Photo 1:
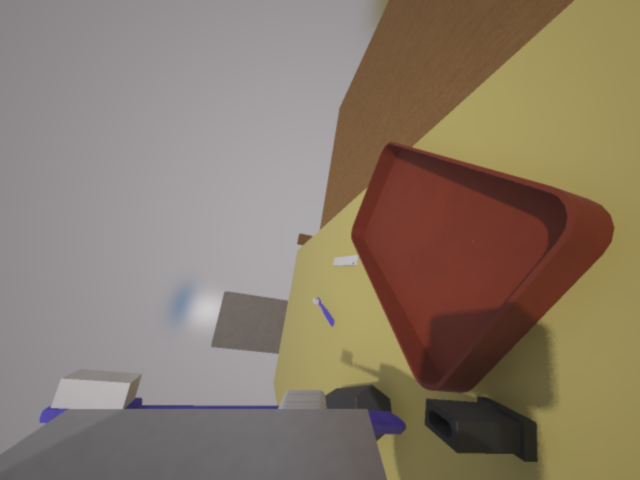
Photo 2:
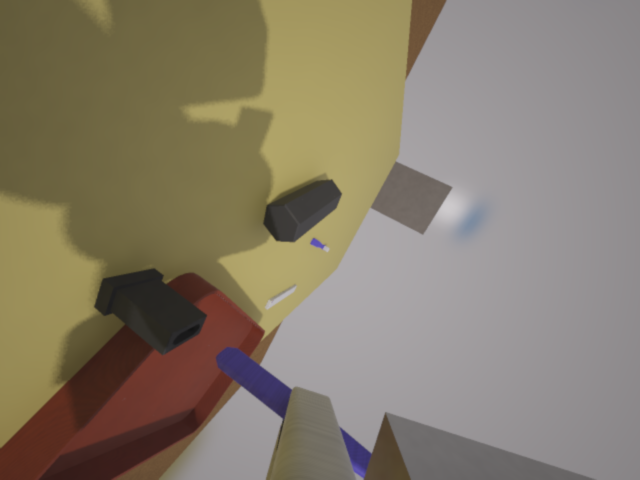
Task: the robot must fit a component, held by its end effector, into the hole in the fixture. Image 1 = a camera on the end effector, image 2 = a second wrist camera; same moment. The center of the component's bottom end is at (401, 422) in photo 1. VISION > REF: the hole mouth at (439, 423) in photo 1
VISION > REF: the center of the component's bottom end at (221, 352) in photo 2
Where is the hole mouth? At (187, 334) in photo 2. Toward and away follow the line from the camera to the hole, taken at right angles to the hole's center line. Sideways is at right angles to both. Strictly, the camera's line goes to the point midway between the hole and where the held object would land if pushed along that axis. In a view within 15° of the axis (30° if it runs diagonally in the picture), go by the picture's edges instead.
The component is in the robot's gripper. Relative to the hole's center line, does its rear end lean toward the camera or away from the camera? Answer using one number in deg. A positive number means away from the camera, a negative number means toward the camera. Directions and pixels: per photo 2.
0
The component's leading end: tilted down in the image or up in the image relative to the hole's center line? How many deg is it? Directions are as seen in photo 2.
0 deg
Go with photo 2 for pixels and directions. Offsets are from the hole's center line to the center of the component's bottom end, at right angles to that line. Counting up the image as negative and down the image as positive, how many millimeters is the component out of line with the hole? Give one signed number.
-2.8 mm
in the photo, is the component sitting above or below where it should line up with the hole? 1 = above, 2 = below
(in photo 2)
1
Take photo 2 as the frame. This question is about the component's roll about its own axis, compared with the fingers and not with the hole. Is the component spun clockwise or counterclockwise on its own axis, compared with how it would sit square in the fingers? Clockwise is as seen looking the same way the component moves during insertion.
counterclockwise
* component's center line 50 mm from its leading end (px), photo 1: (297, 418)
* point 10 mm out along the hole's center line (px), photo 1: (421, 422)
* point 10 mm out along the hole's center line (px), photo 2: (202, 346)
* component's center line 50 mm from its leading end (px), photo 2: (310, 421)
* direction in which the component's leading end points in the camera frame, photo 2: [-0.85, -0.49, 0.21]
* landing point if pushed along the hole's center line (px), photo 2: (192, 329)
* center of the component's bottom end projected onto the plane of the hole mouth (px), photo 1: (435, 424)
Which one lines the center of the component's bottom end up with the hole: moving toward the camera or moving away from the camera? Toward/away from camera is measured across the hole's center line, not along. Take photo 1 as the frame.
toward
